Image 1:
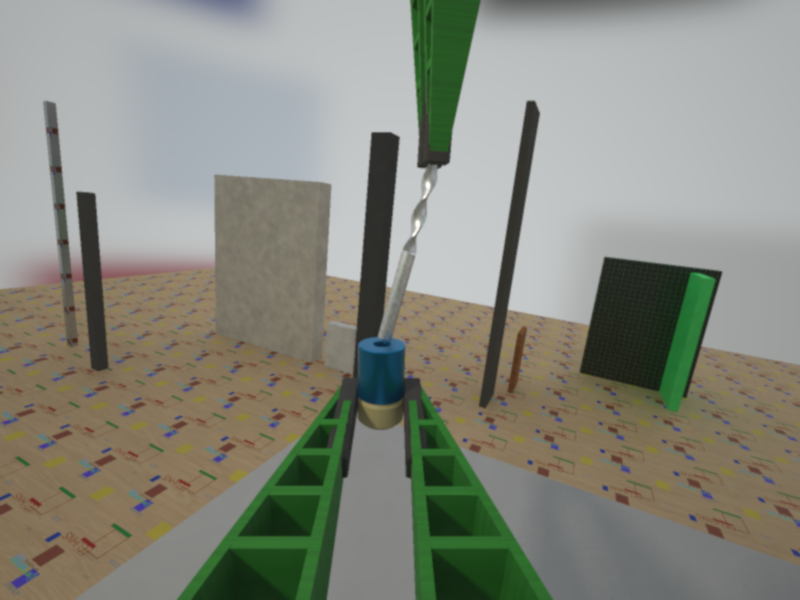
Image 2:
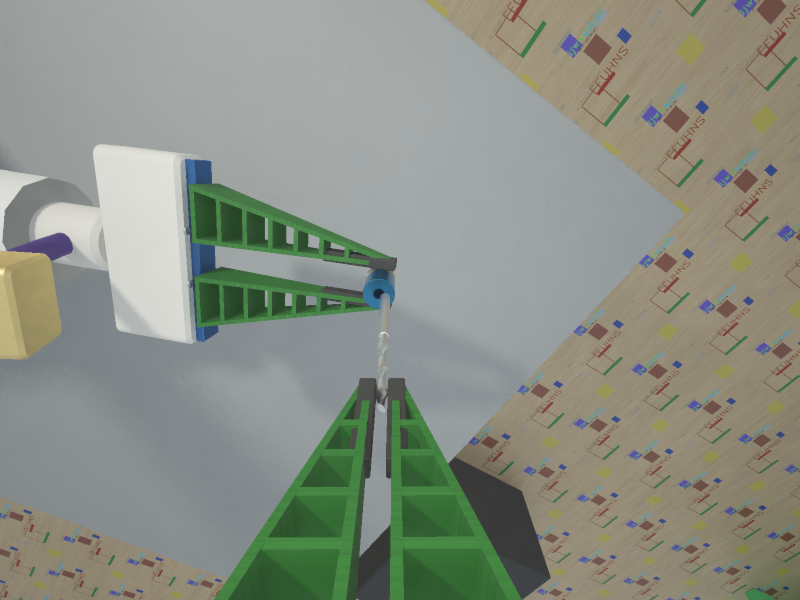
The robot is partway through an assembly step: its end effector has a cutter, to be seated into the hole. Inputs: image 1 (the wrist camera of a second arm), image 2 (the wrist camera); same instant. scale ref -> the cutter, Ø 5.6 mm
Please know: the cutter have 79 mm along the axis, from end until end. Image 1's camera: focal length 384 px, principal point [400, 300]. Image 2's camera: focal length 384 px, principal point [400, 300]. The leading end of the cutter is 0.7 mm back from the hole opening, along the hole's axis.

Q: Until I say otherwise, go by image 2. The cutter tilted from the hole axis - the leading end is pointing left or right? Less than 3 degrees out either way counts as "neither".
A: neither

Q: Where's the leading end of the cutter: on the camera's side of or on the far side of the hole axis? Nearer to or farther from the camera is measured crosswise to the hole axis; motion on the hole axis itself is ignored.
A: far side

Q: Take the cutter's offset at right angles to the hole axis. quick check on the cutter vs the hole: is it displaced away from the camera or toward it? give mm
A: away from the camera, 1 mm

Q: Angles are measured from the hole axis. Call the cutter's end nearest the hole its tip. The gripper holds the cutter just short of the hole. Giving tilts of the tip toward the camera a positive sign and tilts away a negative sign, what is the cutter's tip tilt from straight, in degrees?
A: +13.8°

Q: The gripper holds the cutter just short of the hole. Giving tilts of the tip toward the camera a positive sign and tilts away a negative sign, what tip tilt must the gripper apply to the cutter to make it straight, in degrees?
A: -13.8°

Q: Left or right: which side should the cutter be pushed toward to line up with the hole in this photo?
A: left

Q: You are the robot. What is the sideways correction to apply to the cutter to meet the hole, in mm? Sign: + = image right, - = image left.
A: -4 mm
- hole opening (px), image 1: [382, 344]
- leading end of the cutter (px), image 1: [384, 339]
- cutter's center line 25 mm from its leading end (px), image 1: [401, 278]
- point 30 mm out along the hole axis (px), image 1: [383, 266]
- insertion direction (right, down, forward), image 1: [-0.03, 0.98, 0.22]
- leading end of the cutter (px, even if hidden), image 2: [385, 296]
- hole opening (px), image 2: [378, 294]
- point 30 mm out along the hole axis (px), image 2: [376, 314]
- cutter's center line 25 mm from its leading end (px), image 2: [384, 324]
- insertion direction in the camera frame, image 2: [-0.01, -0.35, 0.94]
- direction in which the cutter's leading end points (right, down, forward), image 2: [-0.01, -0.56, 0.83]
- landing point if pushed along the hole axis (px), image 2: [385, 296]
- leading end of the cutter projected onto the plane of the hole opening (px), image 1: [384, 341]

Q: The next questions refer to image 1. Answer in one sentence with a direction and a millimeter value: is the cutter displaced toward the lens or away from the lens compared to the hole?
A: It is displaced 4 mm away from the lens.

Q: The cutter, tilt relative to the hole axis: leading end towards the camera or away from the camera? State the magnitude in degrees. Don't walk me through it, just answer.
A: 1.4 degrees towards

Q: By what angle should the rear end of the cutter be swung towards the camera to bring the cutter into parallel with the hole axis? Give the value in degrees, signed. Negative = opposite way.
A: 1.4
